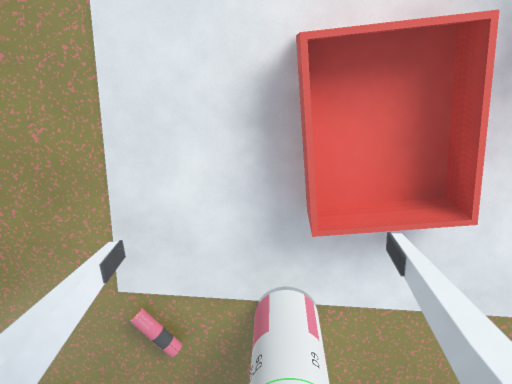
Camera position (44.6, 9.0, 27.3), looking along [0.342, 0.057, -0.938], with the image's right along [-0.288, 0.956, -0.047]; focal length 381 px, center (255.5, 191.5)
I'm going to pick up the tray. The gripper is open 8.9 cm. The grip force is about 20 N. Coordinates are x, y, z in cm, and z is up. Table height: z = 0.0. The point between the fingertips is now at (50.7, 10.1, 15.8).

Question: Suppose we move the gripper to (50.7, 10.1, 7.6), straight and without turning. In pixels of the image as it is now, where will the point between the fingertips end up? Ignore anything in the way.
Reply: (260, 173)

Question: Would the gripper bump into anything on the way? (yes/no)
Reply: no

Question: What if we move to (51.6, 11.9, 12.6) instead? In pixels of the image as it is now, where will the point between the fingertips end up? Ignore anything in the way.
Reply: (289, 239)

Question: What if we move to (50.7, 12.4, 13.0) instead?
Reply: (308, 228)

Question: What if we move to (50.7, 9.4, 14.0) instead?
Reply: (237, 217)

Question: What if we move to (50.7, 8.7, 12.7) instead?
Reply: (222, 199)

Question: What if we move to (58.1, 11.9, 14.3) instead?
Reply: (244, 381)

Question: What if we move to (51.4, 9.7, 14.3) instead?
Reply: (240, 239)
